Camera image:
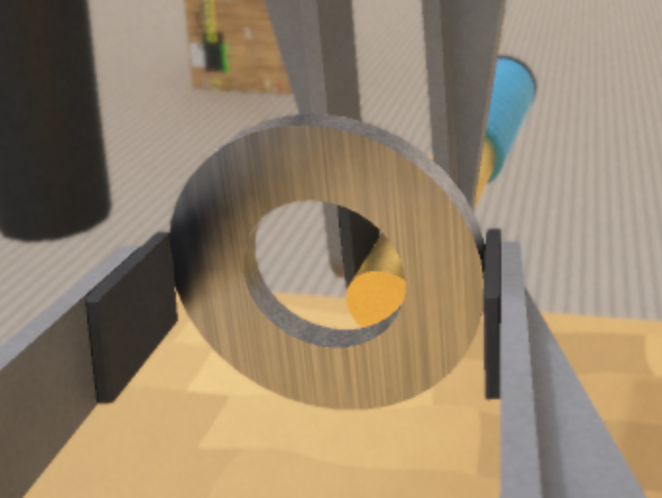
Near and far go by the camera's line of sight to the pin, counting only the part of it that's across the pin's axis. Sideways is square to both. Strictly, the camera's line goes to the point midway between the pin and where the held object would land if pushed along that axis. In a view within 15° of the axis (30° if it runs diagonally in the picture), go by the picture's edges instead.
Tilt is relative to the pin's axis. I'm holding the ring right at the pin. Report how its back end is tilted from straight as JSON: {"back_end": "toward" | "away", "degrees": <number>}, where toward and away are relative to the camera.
{"back_end": "toward", "degrees": 4}
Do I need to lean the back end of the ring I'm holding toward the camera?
No.
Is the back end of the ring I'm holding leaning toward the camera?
Yes.
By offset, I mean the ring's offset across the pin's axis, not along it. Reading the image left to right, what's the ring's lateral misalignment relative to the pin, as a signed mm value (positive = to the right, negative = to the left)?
-11.1 mm
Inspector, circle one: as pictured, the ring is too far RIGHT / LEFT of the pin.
Left
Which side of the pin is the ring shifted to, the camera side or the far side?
The camera side, 18.4 mm.
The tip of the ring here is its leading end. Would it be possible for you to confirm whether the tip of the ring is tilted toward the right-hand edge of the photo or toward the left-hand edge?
It is tilted toward the left-hand edge.
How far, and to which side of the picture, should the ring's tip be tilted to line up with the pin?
2° to the right
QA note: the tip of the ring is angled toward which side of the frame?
Left
